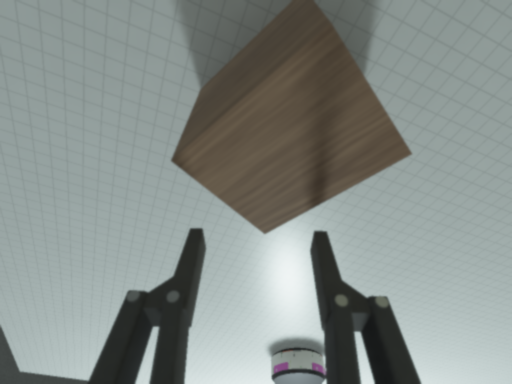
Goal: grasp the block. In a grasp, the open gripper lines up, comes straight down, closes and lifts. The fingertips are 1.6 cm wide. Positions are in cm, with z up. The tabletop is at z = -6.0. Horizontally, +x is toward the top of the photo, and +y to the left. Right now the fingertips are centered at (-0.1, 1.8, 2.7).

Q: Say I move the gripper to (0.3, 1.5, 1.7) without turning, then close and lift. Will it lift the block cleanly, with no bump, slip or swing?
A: No

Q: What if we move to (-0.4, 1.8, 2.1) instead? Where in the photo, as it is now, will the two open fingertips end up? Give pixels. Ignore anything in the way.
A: (207, 233) and (309, 235)

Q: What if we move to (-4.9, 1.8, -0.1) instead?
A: (219, 251) and (297, 252)
